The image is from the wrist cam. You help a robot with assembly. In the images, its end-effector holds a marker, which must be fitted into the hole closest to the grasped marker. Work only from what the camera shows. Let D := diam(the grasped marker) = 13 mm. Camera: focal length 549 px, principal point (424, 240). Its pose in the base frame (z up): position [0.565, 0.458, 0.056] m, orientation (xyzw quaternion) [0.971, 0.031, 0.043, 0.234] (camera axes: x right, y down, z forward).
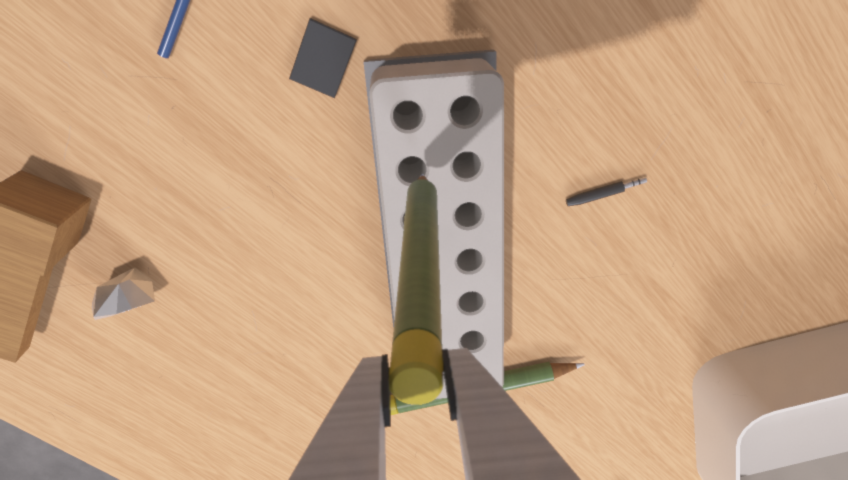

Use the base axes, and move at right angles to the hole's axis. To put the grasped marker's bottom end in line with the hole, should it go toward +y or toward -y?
-y
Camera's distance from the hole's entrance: 26.7 cm
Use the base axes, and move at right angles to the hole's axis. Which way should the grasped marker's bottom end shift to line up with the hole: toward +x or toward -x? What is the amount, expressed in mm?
4.4 mm -x
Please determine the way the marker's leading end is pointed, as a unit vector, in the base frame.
[0.08, -0.01, -1.00]
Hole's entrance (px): (412, 170)
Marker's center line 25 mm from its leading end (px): (422, 195)
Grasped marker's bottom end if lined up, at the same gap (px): (413, 176)
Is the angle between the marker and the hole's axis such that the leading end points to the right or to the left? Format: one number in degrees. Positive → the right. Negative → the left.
4
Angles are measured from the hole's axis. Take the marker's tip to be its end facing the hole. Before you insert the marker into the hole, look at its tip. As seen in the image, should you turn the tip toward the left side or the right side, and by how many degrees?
The left side, 4 degrees
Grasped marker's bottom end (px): (422, 175)
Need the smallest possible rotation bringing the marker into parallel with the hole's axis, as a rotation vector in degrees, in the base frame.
[0, 5, 0]
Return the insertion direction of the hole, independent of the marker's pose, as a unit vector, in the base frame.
[0.00, 0.00, -1.00]
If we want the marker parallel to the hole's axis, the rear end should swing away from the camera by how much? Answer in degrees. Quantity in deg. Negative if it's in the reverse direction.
1
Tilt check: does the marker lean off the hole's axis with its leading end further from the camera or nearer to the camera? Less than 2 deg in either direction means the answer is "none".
none
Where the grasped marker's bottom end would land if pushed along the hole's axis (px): (421, 169)
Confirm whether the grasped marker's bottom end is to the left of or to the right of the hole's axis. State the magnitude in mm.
4.5 mm right
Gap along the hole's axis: 8.0 mm
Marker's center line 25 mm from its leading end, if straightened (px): (426, 195)
